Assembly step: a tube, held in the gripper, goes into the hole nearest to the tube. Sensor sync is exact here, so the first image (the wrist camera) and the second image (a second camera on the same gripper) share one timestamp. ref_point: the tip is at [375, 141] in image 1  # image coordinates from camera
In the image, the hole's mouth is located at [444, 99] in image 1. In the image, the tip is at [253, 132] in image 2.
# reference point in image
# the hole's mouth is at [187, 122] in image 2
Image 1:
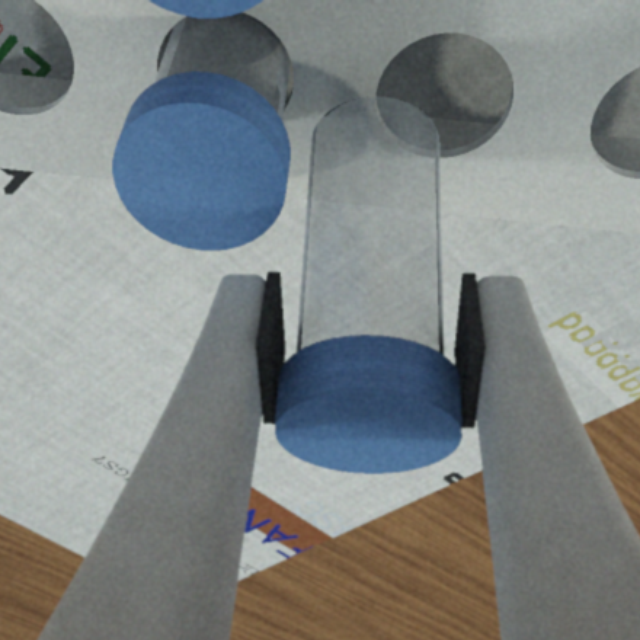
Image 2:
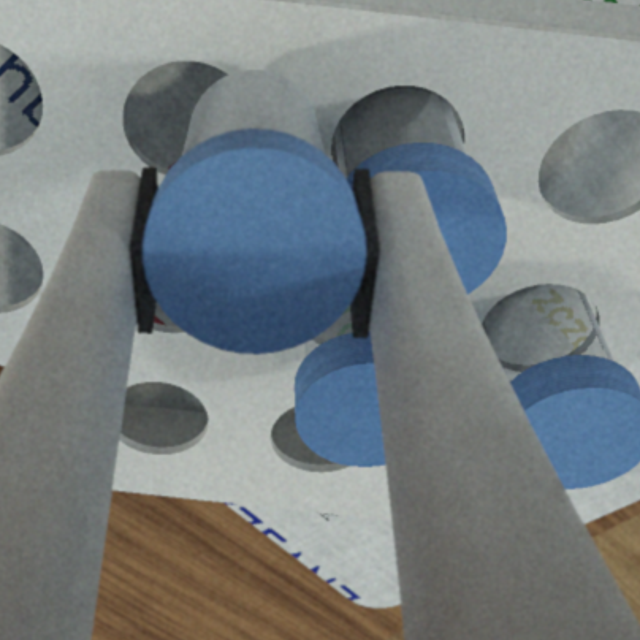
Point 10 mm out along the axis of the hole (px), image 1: [447, 135]
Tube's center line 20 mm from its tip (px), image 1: [372, 247]
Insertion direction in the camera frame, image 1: [0.06, -0.75, 0.66]
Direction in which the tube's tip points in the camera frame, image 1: [0.06, -0.88, 0.48]
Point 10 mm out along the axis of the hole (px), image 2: [183, 153]
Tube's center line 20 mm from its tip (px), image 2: [253, 172]
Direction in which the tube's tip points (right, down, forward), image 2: [0.07, -0.42, 0.91]
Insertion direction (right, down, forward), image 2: [0.07, -0.61, 0.79]
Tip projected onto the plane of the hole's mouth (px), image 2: [253, 109]
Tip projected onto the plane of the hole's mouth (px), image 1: [375, 113]

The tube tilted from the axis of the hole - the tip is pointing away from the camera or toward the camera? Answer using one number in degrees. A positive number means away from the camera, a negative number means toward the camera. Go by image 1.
-13

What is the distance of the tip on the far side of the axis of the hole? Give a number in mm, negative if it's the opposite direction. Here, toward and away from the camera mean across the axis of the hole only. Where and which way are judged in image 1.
1.6

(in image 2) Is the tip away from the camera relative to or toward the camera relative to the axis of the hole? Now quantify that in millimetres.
3.2 mm toward

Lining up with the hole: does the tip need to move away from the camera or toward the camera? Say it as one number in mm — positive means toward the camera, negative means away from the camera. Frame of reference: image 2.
-3.2
